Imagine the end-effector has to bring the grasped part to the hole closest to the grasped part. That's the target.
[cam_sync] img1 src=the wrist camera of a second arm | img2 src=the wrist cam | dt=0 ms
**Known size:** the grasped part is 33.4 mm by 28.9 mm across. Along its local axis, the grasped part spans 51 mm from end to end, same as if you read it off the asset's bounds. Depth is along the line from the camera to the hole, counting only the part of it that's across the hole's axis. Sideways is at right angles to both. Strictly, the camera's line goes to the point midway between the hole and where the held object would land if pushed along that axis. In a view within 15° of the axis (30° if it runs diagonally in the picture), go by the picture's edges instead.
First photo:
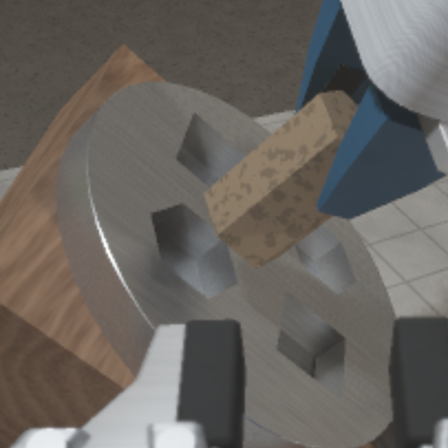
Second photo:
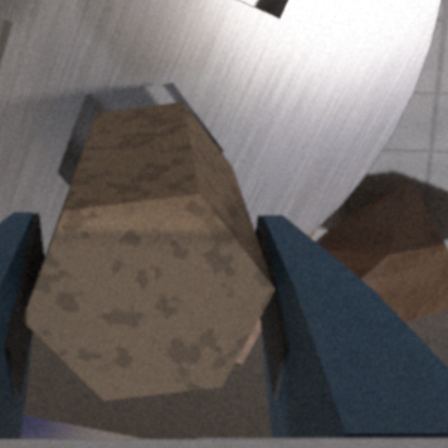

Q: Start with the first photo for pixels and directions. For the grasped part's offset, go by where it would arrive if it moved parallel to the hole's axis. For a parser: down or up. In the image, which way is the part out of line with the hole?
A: down
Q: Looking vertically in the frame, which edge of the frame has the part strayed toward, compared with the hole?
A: The bottom edge
